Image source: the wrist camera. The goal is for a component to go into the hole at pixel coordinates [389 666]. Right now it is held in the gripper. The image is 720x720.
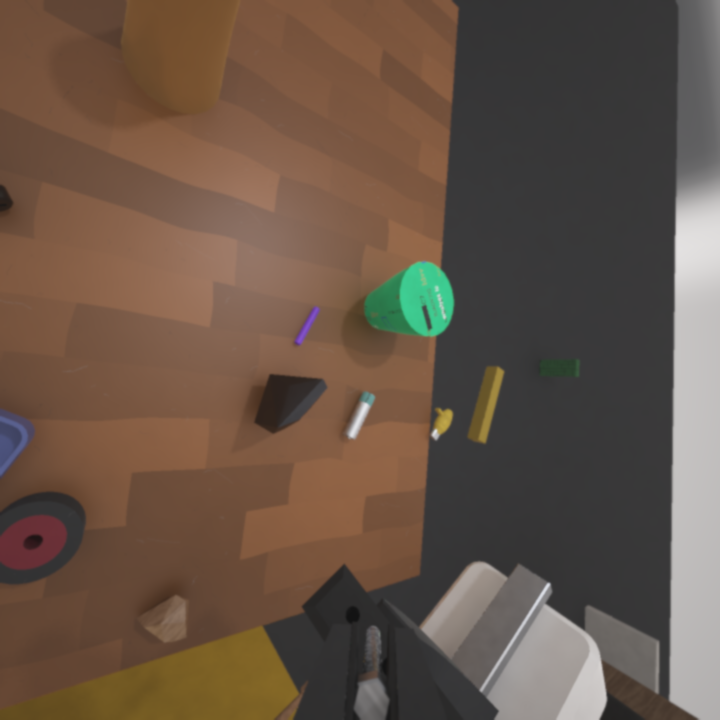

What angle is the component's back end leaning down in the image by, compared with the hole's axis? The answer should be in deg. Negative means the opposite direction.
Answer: +17.0
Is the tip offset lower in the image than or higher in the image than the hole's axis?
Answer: Higher
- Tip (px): (373, 634)
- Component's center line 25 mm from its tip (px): (371, 696)
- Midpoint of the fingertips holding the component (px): (372, 659)
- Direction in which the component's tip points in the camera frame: [0.04, 0.40, 0.92]
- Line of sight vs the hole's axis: 4.8 degrees
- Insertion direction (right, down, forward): [-0.02, 0.65, 0.76]
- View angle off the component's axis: 15.1 degrees
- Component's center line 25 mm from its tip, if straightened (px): (380, 627)
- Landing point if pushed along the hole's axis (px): (371, 636)
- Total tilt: 17.3 degrees
